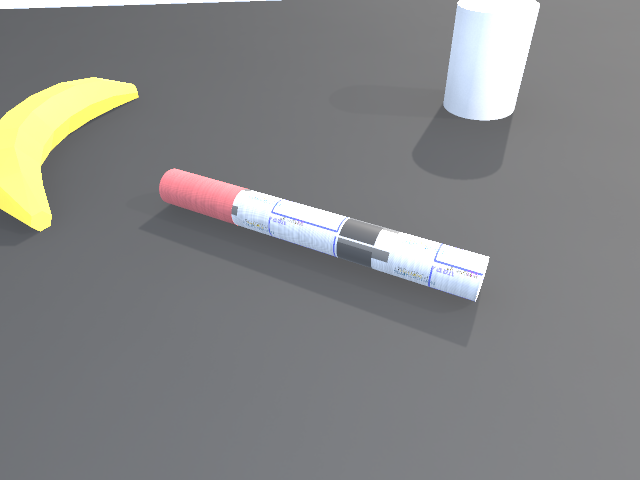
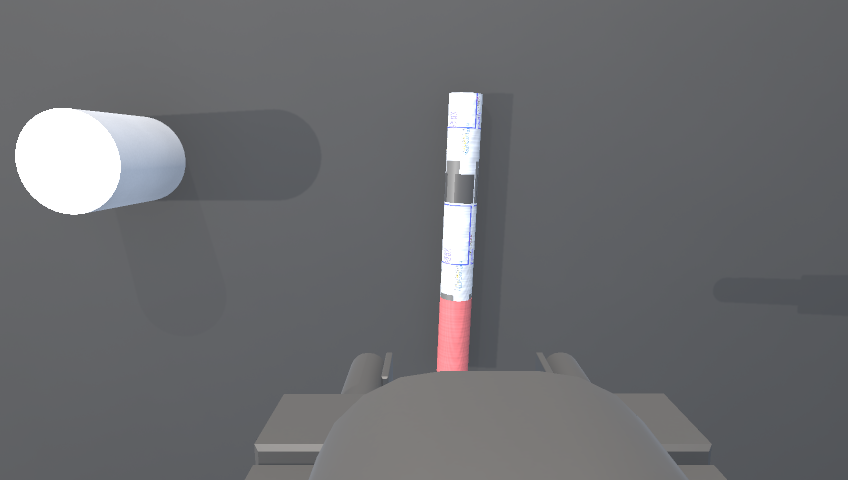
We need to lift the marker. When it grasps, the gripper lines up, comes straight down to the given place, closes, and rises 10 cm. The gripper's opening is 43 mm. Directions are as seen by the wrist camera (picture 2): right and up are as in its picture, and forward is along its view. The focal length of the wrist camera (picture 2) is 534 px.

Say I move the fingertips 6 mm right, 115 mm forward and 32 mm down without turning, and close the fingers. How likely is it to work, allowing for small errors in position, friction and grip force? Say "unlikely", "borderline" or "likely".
borderline
